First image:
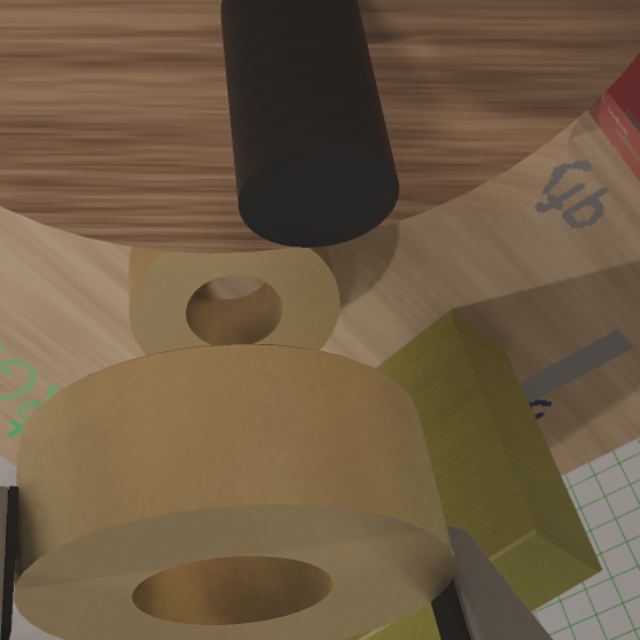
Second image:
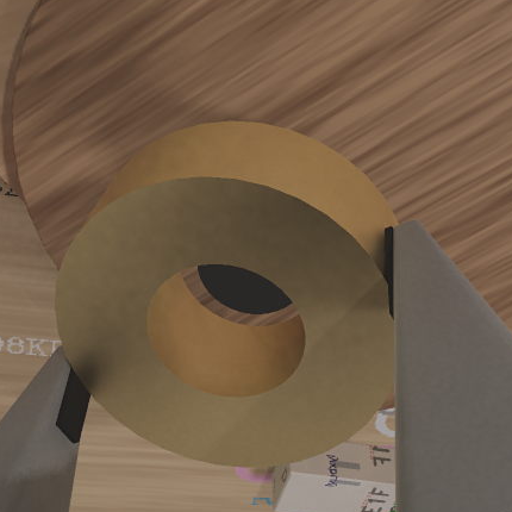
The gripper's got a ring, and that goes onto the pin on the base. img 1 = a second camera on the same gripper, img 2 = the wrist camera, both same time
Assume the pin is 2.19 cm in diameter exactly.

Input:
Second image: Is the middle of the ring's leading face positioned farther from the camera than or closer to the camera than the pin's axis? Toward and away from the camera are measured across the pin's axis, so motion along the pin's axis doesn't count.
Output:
Closer
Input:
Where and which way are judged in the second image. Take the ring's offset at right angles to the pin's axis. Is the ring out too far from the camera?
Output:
No
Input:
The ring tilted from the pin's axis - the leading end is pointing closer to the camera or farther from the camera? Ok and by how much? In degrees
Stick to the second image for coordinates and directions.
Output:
Closer, 1.5°
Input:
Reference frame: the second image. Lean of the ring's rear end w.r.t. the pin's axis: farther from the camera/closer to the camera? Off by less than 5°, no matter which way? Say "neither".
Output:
neither
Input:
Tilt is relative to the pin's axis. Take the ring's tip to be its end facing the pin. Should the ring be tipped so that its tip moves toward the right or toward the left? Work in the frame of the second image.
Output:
Its tip should move toward the left.
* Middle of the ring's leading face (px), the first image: [215, 447]
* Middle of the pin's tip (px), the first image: [318, 199]
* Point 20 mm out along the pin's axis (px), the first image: [337, 321]
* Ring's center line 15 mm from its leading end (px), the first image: [228, 563]
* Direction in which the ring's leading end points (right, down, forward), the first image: [-0.03, -0.77, 0.64]
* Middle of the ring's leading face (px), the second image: [249, 265]
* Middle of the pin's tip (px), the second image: [252, 267]
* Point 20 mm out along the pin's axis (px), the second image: [236, 325]
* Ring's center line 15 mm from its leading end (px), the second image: [230, 319]
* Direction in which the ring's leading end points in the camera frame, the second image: [0.12, -0.46, 0.88]
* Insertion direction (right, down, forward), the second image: [0.08, -0.45, 0.89]
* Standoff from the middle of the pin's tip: 30.7 mm
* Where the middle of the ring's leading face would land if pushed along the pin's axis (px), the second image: [274, 179]
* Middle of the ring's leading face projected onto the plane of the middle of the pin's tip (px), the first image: [203, 255]
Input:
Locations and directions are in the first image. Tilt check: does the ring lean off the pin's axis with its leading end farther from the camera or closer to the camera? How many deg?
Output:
Closer, 1.2°
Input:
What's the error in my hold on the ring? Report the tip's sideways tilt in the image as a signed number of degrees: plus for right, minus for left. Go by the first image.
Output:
-2.5°
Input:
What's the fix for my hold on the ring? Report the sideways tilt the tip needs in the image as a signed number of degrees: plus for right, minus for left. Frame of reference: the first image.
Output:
2.5°
